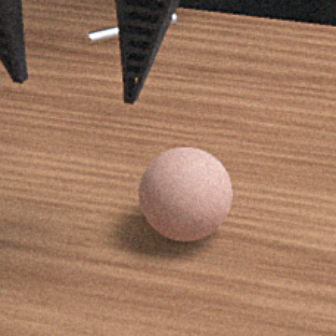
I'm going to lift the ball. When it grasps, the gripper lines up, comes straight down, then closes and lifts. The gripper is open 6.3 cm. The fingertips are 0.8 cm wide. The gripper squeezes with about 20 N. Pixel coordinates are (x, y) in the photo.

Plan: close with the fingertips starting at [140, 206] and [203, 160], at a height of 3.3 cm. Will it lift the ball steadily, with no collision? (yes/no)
yes
